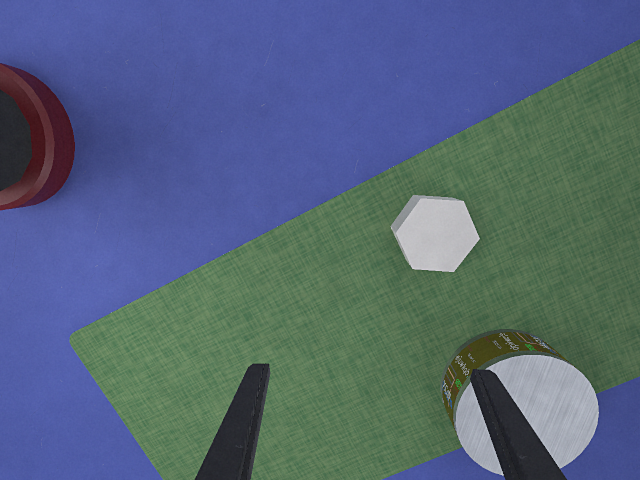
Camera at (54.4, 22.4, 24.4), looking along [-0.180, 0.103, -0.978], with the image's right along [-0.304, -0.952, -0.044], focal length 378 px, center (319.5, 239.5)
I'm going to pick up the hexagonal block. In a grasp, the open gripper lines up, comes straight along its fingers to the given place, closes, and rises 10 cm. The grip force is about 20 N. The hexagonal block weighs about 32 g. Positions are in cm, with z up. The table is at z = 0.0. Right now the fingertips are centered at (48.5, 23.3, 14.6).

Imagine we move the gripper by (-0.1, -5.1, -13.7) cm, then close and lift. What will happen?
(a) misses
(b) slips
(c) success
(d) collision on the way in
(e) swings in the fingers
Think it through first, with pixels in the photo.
Open fingertips: (384, 233) and (476, 234)
Their height above the table: 0.9 cm
Way in: clear.
The fingers overlap it by 1.6 cm from their tips.
Width at the pads: 4.7 cm
Once gripped, the pads press on it about 15° from head-on.
Weight: about 32 g
Center of mass: (432, 232)
The pads can hold that.
Answer: c
